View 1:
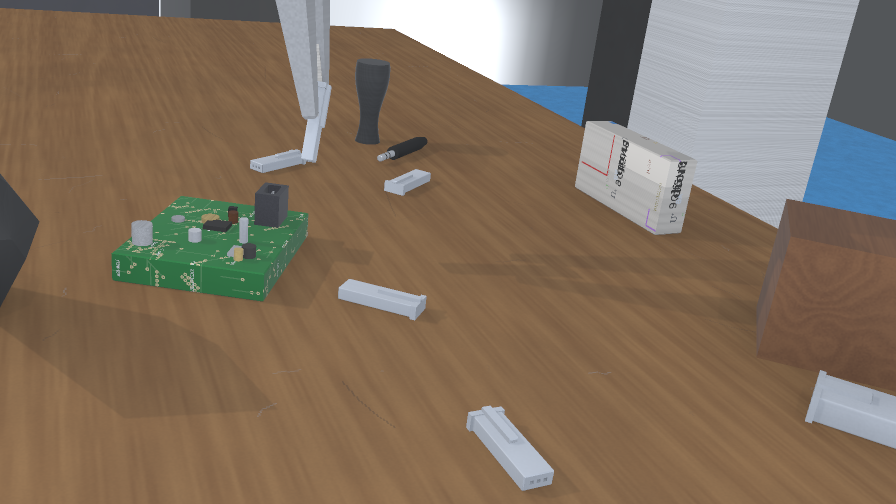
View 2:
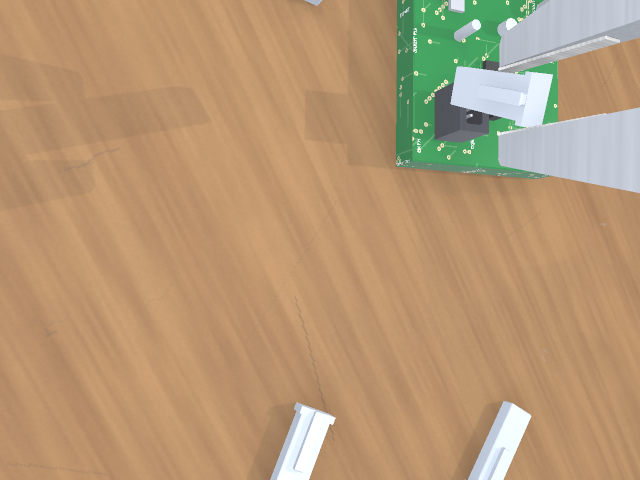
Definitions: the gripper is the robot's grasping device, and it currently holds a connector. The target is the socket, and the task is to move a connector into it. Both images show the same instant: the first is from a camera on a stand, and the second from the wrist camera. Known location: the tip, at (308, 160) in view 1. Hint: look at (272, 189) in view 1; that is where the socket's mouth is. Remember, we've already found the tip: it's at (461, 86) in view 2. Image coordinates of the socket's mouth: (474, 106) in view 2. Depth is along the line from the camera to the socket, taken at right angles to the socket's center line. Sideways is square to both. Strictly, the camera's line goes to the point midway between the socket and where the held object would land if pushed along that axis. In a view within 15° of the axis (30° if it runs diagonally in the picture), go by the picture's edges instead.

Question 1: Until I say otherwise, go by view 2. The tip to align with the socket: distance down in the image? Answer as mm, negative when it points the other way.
+6.1
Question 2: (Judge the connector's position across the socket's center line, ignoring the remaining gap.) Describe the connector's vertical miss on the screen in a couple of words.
Too far up
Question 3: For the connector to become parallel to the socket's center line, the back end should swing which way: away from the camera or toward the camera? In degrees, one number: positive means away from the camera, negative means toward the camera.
+12
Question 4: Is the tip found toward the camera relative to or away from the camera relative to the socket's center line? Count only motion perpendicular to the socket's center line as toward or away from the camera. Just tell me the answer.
Toward
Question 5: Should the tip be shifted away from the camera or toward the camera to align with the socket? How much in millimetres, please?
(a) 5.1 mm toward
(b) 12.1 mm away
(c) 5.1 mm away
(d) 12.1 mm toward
b
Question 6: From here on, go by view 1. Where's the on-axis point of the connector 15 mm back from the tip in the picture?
(315, 121)
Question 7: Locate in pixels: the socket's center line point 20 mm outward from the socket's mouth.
(274, 139)
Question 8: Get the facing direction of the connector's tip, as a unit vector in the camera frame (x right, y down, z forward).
[-0.17, 0.99, 0.01]
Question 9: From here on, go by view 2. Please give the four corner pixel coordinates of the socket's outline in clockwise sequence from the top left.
(466, 87), (482, 90), (482, 125), (466, 123)
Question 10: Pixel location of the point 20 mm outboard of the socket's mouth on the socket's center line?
(524, 85)
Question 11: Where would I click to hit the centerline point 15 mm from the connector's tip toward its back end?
(495, 92)
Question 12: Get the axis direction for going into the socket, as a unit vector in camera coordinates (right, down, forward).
[-0.38, 0.03, 0.92]
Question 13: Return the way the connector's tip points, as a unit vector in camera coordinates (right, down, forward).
[-0.32, -0.34, 0.88]
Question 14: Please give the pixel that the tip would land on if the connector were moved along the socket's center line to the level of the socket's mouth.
(431, 100)
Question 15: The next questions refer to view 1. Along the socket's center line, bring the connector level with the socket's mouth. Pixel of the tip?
(306, 193)
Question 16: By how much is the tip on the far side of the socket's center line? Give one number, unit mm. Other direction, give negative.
-3.3
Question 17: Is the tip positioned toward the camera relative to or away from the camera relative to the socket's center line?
Toward
